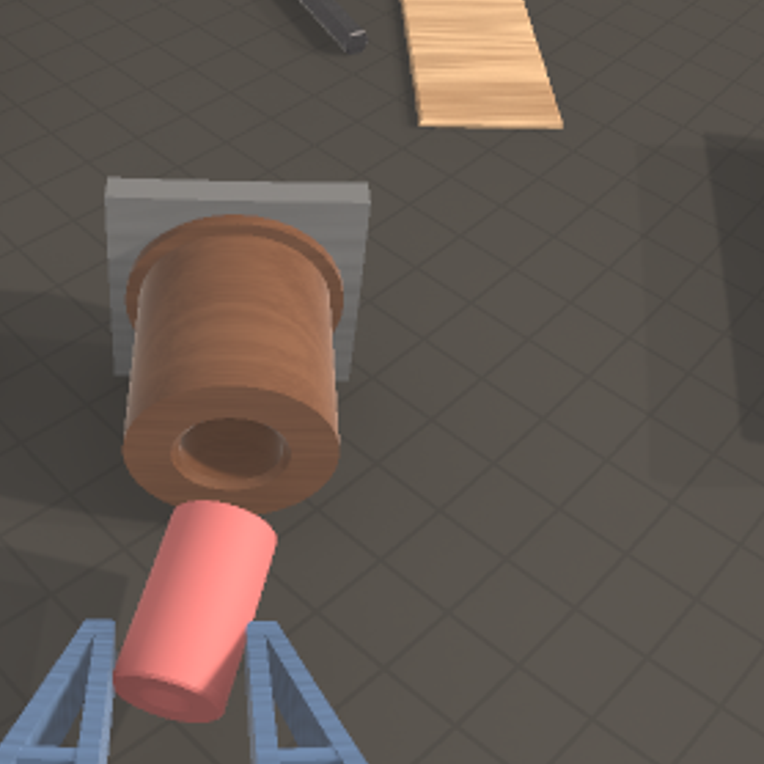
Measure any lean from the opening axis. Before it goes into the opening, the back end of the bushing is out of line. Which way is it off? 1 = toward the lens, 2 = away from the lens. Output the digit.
2
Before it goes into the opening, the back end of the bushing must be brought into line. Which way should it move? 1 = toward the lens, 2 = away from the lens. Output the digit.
1
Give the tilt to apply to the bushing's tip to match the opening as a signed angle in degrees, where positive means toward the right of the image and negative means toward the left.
-14°
